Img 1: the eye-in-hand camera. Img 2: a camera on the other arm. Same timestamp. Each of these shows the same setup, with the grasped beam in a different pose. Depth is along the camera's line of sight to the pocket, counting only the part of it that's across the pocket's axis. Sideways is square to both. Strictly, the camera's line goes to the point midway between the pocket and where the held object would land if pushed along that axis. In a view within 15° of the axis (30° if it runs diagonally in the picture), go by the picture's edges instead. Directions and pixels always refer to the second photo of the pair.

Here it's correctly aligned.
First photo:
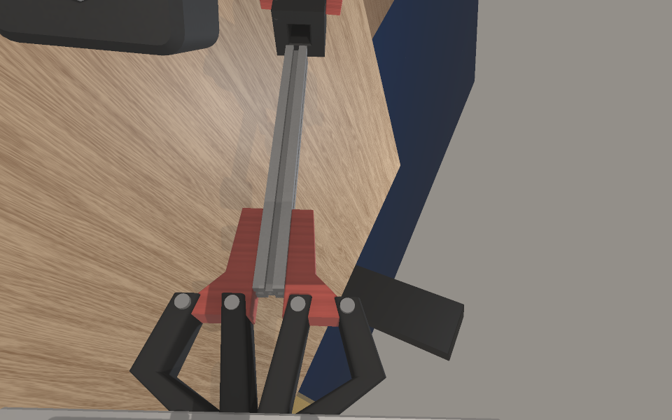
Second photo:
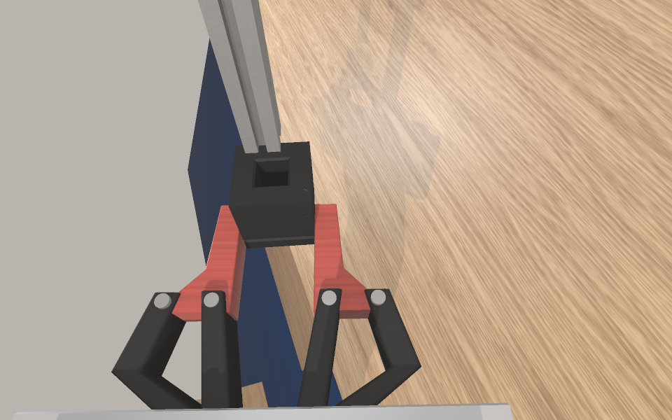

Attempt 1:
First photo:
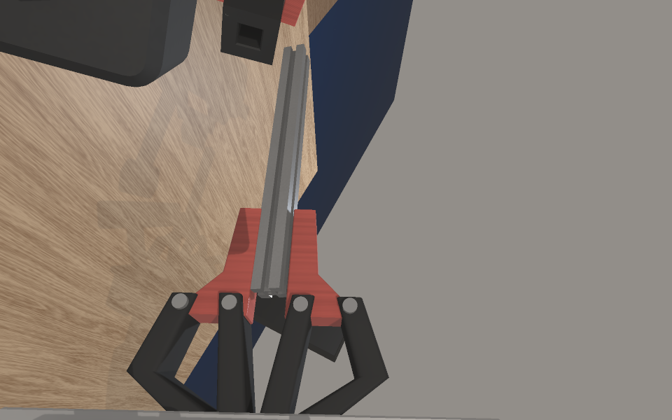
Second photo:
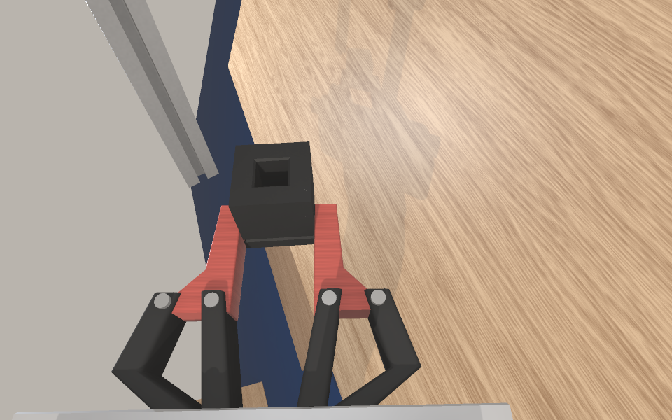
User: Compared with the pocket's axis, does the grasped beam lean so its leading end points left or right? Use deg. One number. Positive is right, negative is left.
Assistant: 0
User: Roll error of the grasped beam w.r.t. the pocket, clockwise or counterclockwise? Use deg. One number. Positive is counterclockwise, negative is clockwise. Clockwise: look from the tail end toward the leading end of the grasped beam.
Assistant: 30

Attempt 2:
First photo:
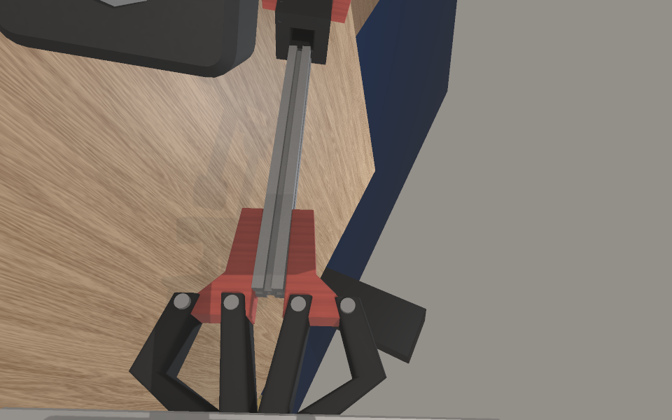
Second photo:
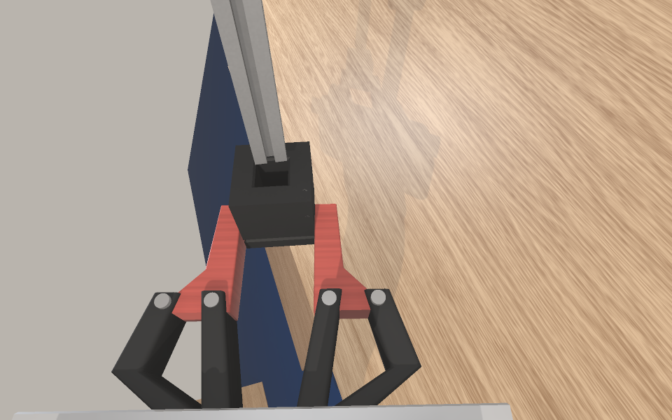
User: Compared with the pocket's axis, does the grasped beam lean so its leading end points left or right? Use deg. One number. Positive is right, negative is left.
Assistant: -1
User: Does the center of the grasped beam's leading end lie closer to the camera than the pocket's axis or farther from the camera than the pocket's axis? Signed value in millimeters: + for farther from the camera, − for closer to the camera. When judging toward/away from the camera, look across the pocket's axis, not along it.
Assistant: 4
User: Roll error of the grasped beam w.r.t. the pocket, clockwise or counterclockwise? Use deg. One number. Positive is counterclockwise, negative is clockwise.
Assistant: 6
